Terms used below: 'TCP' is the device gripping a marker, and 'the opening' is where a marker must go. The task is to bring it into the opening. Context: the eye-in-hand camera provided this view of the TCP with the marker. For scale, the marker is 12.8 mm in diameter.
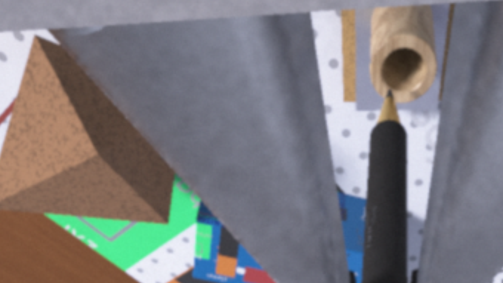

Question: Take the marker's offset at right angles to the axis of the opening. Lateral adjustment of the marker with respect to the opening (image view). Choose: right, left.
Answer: Right
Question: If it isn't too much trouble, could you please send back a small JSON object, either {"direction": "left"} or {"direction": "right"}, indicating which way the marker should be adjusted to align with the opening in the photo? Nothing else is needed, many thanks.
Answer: {"direction": "right"}
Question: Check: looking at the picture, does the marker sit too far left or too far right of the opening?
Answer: Too far left
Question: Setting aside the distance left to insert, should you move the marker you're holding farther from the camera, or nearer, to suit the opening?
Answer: Nearer
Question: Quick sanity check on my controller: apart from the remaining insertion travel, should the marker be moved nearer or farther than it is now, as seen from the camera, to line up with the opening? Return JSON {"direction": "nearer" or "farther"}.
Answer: {"direction": "nearer"}
